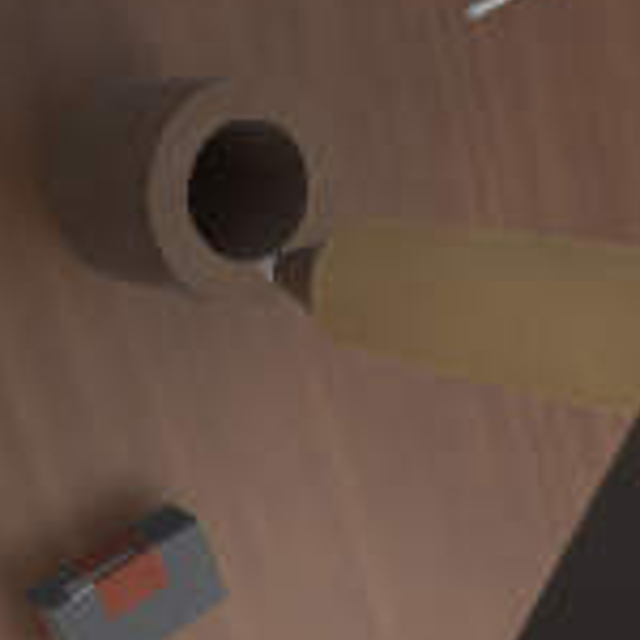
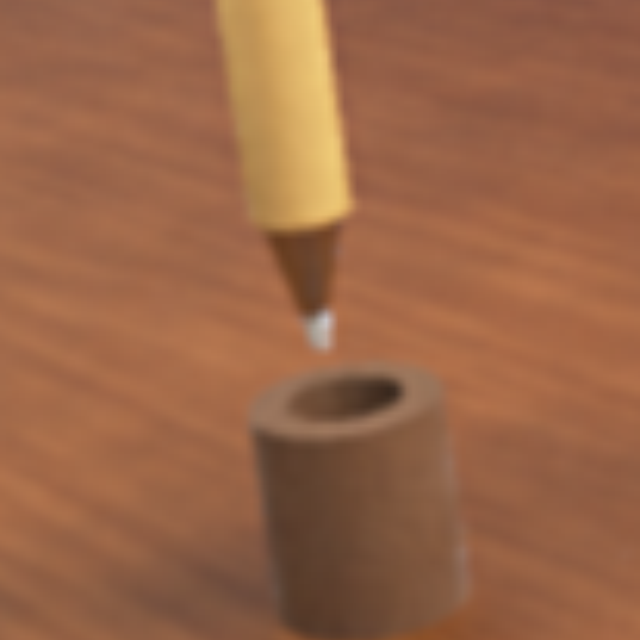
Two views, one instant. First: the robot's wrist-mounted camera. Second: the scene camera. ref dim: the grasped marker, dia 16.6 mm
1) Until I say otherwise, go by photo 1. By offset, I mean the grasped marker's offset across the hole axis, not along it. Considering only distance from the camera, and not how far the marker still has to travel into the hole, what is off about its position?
It is too close to the camera
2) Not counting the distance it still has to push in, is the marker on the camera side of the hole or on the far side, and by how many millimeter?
On the camera side, 4.2 mm.
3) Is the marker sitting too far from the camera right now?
No
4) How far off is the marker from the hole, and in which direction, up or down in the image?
10.3 mm down
